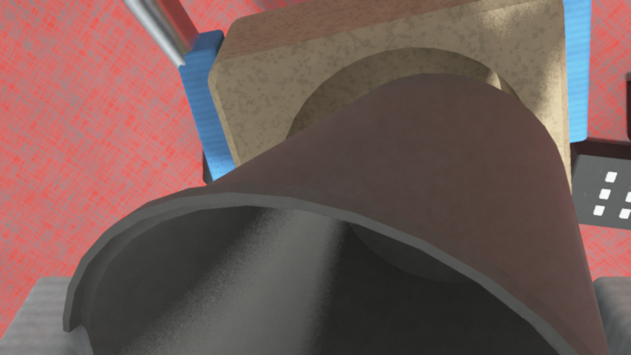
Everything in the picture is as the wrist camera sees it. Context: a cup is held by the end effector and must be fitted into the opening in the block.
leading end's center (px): (439, 186)
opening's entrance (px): (407, 170)
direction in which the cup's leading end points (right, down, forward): [0.38, -0.47, 0.80]
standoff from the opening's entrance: 11.7 mm
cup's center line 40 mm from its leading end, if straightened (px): (489, 325)
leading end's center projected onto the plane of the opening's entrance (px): (430, 160)
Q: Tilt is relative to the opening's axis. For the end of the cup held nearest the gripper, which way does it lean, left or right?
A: left
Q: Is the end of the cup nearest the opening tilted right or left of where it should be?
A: right
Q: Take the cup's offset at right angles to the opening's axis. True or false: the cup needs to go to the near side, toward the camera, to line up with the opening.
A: False
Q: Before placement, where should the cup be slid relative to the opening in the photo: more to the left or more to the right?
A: It should be slid more to the left.
